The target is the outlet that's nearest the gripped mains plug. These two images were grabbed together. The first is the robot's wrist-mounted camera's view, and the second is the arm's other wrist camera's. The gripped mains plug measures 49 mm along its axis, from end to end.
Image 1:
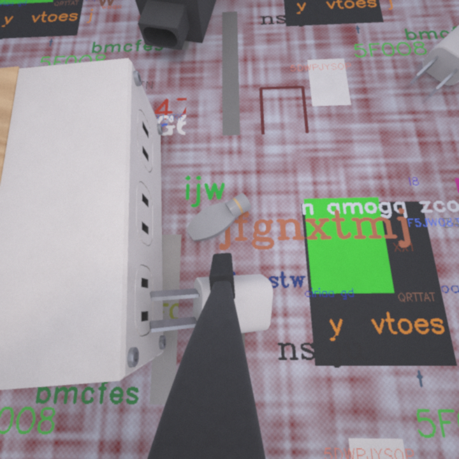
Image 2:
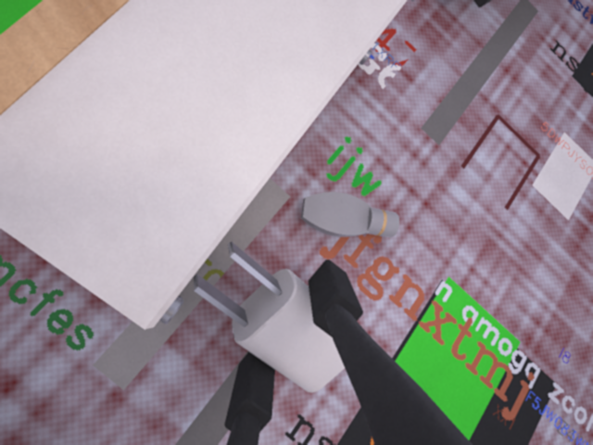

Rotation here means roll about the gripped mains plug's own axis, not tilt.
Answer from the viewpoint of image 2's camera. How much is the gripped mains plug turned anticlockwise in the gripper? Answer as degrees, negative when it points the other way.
-1
